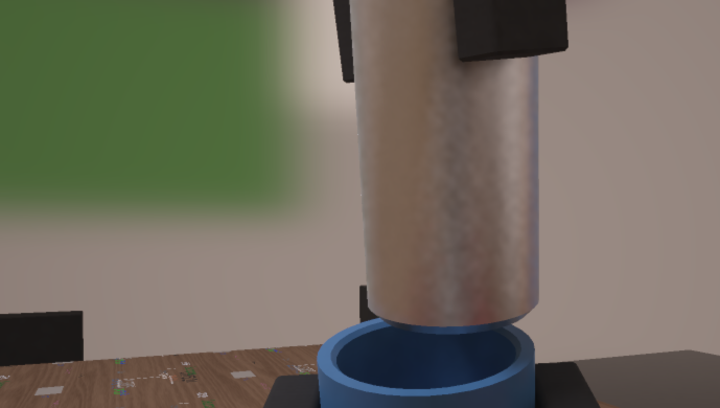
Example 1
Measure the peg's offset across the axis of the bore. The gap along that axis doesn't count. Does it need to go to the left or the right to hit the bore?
left
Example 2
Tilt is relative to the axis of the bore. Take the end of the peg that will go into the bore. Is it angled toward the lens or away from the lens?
Toward the lens
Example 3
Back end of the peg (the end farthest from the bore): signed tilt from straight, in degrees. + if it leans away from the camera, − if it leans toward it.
2°
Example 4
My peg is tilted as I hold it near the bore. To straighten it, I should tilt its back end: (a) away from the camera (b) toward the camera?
b
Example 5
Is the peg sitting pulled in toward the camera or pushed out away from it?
Pushed out away from the camera, 3.5 mm.
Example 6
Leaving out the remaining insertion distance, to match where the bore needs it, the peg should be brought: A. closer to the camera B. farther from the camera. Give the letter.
A
